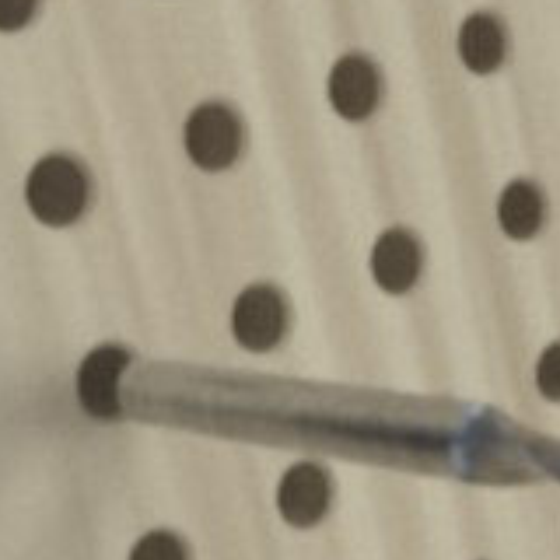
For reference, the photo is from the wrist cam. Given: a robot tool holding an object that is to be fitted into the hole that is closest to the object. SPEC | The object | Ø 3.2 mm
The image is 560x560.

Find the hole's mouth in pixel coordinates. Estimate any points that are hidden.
(111,381)

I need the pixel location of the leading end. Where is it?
(141,389)

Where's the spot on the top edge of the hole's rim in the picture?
(114,345)

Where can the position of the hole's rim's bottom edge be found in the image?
(108,418)

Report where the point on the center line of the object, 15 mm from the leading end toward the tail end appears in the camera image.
(347,422)

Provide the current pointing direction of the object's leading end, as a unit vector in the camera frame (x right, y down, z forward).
[-0.59, -0.03, 0.81]

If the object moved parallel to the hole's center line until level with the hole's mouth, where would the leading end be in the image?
(121,387)

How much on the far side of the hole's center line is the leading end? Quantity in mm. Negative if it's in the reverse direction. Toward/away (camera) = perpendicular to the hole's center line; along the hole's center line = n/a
0.6

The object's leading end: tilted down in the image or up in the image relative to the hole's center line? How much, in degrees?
up, 2.5°

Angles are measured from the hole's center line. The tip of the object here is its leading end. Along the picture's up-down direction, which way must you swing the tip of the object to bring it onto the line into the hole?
Downward
